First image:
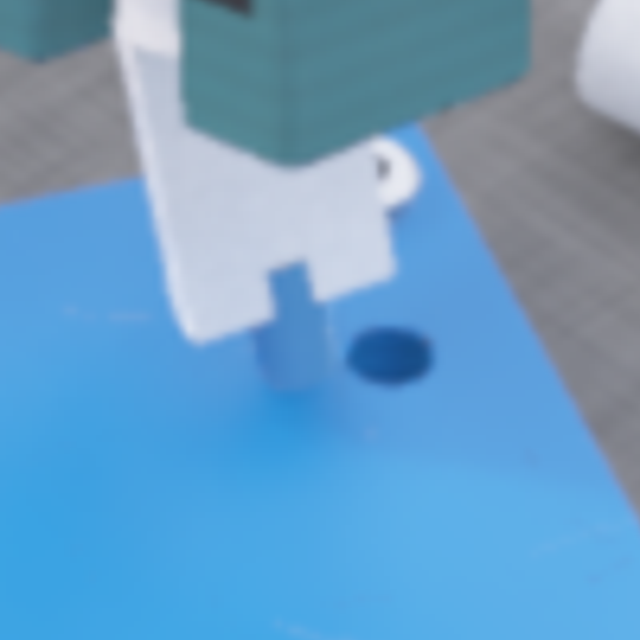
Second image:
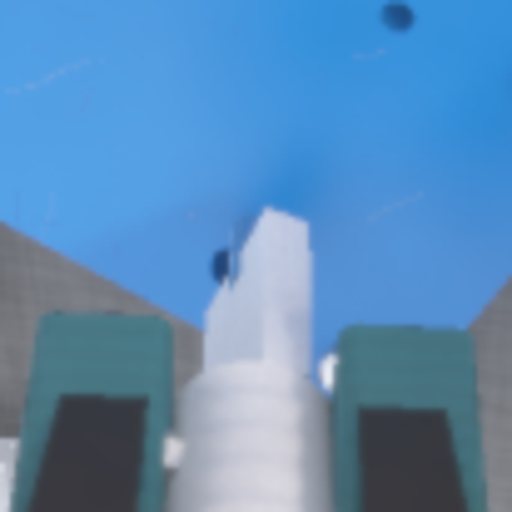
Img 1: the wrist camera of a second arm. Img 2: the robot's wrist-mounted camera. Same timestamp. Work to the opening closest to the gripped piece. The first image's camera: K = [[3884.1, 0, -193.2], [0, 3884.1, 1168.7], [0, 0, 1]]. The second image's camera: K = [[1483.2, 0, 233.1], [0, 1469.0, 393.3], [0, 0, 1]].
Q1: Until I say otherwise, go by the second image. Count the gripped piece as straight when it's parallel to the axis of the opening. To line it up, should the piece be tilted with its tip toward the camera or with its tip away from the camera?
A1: Tilt it 8° with its tip toward the camera.
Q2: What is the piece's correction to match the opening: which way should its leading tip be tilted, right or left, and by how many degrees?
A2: Right, 14 degrees
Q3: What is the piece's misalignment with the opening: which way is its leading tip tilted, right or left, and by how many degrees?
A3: Left, 14 degrees
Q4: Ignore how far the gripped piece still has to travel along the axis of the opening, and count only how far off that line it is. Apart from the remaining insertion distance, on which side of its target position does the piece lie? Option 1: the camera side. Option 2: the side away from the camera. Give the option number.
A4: 1
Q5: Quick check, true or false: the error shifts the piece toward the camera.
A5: True
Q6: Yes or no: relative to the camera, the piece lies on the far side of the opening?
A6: No
